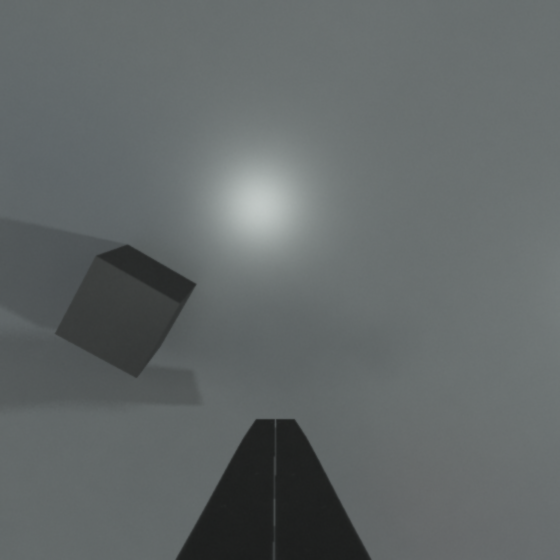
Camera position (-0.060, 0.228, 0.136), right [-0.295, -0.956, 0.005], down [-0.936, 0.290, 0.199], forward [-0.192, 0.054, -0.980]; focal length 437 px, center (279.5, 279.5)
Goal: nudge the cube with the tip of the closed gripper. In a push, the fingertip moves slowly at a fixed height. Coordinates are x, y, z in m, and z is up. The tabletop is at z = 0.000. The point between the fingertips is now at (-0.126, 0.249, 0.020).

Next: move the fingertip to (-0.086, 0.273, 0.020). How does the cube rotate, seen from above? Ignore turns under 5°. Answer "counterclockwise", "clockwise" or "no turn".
no turn

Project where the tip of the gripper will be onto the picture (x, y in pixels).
(149, 334)

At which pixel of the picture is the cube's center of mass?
(132, 306)

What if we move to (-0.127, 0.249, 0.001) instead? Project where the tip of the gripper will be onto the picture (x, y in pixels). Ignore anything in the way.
(276, 405)

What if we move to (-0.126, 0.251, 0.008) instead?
(268, 415)
